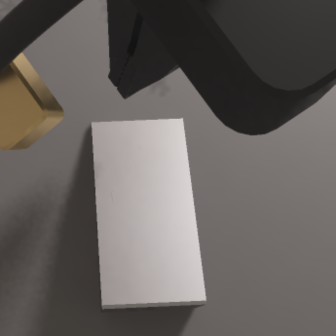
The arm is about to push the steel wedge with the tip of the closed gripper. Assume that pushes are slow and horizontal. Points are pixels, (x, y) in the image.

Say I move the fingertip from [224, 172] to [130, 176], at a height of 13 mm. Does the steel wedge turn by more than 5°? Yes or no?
Yes
